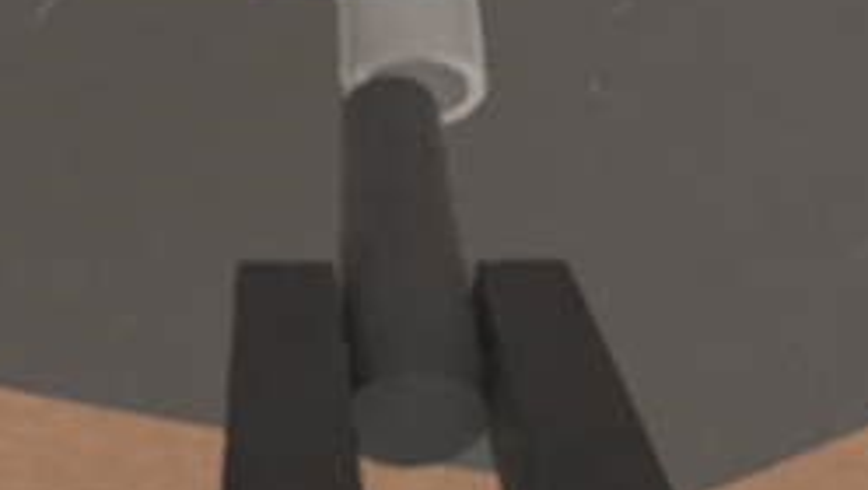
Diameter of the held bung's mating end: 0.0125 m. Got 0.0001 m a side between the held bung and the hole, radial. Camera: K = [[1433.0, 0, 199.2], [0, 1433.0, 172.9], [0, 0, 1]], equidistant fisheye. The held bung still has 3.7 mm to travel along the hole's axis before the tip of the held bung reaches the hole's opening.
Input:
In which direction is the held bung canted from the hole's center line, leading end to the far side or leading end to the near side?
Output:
Far side

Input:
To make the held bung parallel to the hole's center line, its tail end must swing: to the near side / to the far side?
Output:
Far side

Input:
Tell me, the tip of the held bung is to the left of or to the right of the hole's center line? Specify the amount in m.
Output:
0.0029 m left

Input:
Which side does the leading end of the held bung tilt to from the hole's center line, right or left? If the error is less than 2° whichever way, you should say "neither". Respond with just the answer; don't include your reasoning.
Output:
neither
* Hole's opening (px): (414, 91)
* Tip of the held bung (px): (389, 116)
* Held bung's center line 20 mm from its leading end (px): (400, 241)
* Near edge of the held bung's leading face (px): (386, 75)
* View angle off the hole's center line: 58°
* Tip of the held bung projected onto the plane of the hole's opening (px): (387, 87)
